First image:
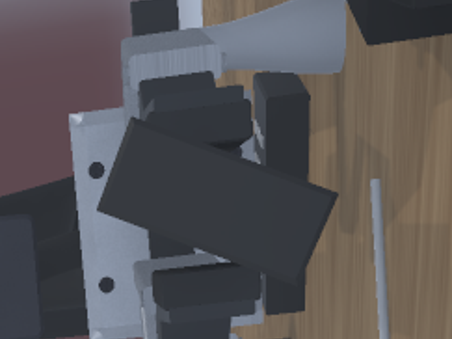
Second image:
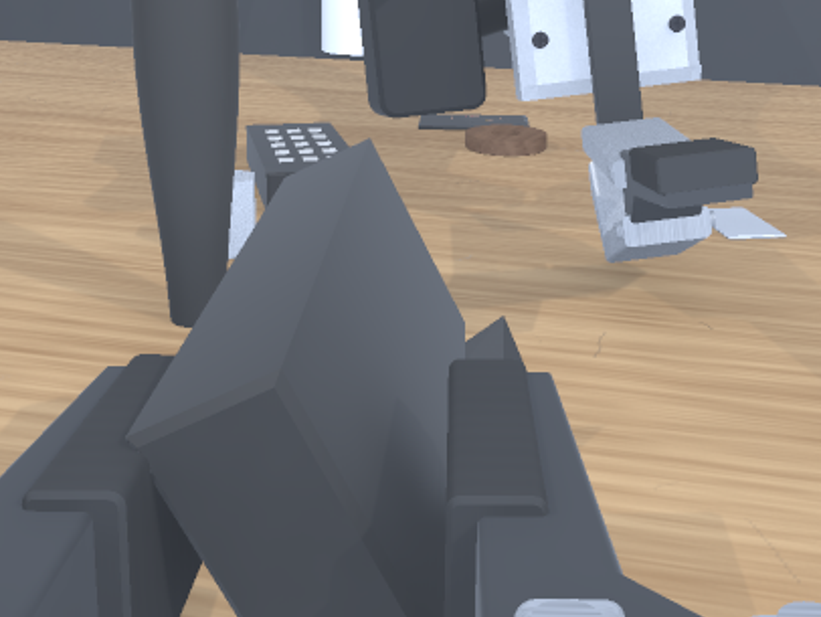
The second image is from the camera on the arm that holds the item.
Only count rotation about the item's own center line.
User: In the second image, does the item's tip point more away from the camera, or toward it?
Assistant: away
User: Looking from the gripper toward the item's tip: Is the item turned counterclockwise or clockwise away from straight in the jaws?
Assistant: counterclockwise
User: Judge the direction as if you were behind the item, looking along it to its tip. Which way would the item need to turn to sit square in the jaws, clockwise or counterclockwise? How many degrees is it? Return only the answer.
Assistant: clockwise, 26.7 deg
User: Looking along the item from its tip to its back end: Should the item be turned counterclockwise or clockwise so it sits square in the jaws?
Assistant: counterclockwise
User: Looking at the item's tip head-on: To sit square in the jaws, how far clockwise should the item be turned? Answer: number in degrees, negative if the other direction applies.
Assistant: -26.7
